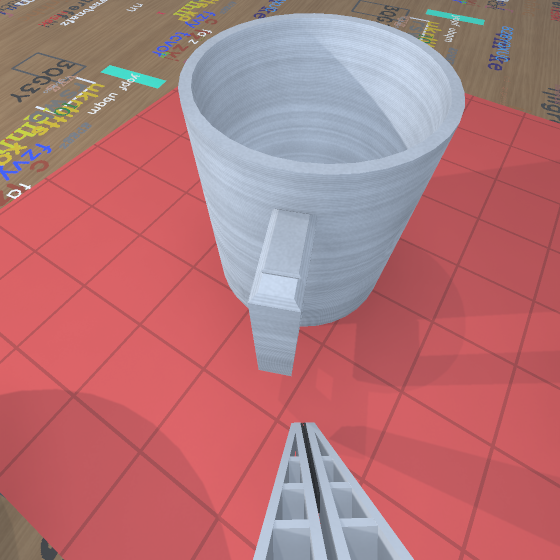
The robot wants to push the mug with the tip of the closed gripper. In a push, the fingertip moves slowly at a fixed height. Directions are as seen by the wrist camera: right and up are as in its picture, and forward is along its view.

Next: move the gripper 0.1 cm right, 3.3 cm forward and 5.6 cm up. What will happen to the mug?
It slides along with almost no turn.

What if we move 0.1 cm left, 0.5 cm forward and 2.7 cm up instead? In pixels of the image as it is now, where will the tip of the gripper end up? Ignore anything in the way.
(298, 352)
